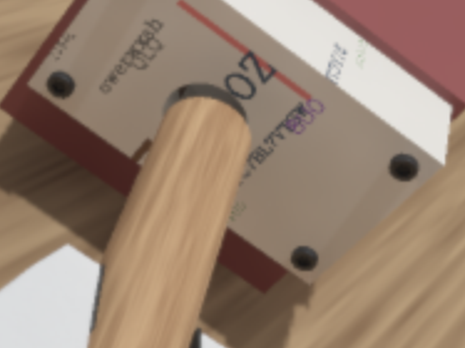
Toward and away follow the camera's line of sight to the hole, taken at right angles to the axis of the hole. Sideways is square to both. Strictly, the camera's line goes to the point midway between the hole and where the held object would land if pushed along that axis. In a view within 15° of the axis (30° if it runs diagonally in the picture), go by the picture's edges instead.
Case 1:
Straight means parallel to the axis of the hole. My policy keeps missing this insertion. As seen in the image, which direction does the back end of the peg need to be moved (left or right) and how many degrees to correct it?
Left, 2 degrees
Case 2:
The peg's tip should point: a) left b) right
b
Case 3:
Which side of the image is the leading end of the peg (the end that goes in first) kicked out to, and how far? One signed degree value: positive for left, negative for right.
2°
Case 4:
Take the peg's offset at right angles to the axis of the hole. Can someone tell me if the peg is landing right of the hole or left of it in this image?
It's landing right of it.
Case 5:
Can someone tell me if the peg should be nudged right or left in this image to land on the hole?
It should be nudged left.
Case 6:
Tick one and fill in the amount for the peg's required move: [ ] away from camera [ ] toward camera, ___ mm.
Away from camera, 6 mm
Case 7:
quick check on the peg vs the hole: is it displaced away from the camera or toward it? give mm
toward the camera, 6 mm
